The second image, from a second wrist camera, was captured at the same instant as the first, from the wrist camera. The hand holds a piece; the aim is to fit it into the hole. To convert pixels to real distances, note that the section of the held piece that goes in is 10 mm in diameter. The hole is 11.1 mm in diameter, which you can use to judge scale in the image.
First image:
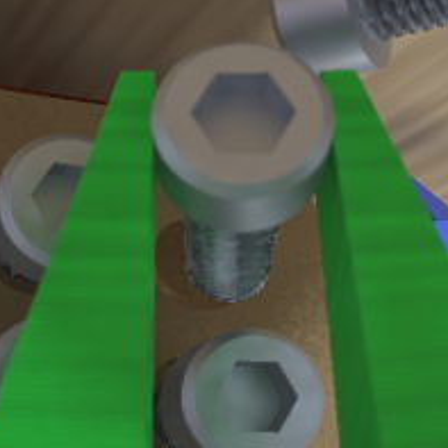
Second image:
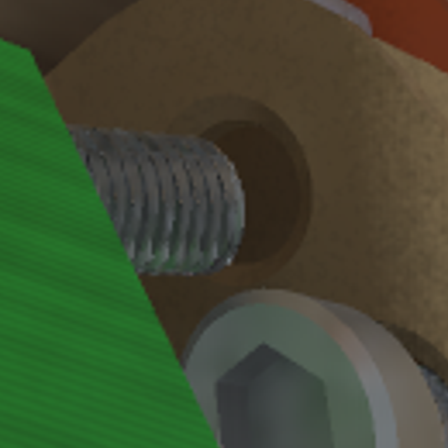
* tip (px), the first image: (227, 264)
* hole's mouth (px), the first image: (201, 253)
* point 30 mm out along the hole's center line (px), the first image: (297, 189)
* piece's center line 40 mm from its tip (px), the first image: (243, 115)
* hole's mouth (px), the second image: (228, 186)
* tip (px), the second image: (201, 205)
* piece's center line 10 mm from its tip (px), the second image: (104, 198)
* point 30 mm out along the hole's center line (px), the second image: (32, 121)
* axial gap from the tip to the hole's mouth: 0.89 cm
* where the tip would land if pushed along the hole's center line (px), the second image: (252, 221)
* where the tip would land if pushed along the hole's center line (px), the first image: (202, 278)
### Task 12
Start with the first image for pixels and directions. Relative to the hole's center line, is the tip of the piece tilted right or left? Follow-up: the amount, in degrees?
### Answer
right, 17 deg
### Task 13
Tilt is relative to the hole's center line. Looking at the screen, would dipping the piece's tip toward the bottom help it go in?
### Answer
No
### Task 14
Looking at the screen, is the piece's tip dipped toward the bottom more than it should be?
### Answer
Yes
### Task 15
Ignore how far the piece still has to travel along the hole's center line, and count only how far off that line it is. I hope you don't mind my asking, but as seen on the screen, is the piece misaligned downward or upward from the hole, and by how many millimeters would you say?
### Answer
Downward, 3.2 mm
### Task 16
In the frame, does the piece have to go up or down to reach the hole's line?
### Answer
It has to go up in the frame.
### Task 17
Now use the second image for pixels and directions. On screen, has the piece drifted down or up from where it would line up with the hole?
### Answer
Down
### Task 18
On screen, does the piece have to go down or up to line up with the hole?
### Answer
Up
